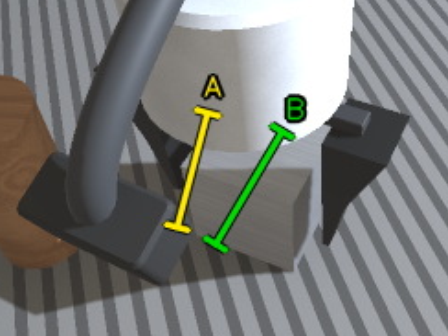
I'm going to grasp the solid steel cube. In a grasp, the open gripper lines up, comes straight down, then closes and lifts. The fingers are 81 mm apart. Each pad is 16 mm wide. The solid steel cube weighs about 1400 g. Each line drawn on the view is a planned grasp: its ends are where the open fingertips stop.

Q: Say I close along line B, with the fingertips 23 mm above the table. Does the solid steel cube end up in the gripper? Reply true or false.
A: true
